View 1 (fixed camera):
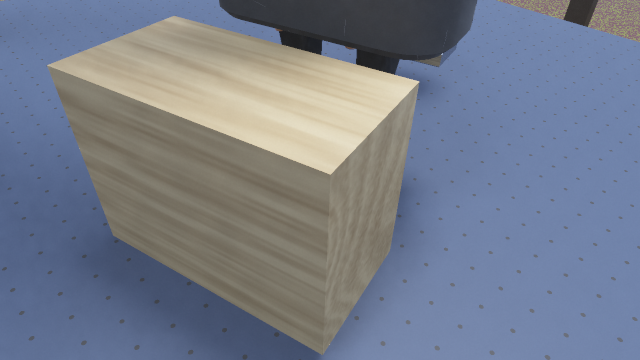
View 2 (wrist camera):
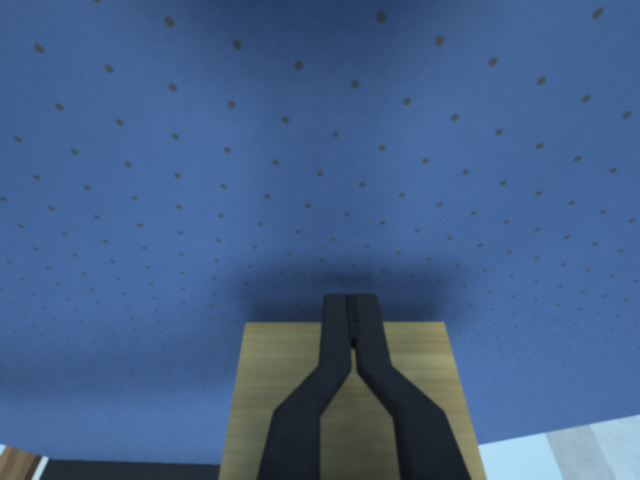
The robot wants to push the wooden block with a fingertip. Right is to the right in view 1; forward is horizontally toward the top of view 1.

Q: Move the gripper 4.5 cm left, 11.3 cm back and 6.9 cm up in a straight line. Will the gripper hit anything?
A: Yes
